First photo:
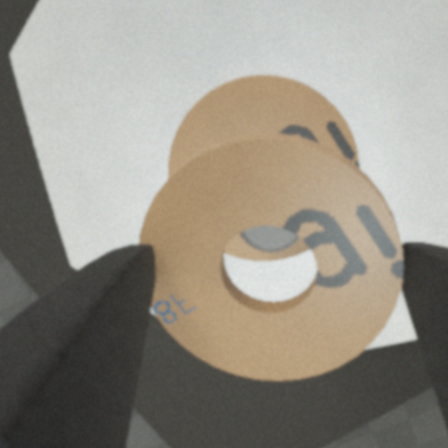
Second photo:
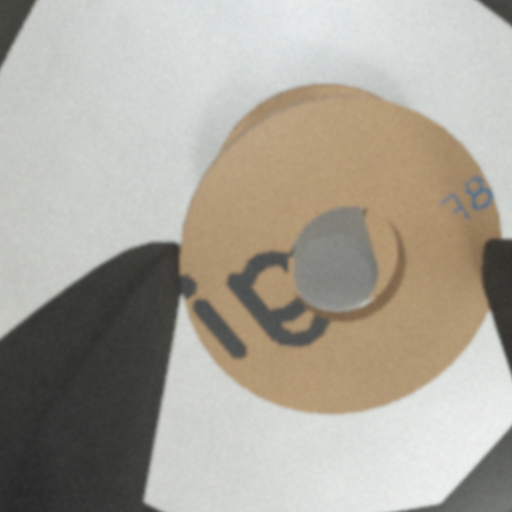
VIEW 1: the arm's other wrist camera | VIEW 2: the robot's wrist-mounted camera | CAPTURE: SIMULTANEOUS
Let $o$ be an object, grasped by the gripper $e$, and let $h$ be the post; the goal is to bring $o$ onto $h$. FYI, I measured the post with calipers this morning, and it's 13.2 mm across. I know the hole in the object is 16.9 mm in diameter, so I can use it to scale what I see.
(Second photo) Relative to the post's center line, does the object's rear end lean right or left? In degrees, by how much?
9.0° right
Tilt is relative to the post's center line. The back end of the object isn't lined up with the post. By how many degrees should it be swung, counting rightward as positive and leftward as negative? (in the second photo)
-9.0°
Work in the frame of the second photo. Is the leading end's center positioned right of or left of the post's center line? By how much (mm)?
1 mm right
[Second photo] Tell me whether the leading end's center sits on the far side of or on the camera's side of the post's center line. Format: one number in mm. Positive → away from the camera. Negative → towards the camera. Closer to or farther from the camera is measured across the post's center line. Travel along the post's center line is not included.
-5
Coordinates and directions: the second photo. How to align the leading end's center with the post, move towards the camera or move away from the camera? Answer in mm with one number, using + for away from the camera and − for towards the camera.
+5
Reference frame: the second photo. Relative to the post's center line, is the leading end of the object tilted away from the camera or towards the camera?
away
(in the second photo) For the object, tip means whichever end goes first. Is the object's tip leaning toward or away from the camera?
It's leaning away from the camera.
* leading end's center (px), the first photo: [270, 260]
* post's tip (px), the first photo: [271, 221]
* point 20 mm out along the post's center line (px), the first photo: [276, 260]
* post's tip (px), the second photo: [336, 277]
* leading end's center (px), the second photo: [341, 256]
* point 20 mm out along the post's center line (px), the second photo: [345, 336]
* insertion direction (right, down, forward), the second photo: [0.02, -0.40, 0.92]
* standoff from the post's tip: 5 mm
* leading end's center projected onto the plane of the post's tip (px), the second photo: [339, 243]
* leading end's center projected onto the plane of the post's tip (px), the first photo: [269, 249]
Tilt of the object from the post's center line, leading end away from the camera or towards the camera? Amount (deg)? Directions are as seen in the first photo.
3.2° towards
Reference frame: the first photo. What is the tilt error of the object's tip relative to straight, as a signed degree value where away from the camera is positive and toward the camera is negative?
-3.2°
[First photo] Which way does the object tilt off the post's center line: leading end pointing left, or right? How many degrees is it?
8.9° right
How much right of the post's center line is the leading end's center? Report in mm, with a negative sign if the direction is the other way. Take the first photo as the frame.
-1
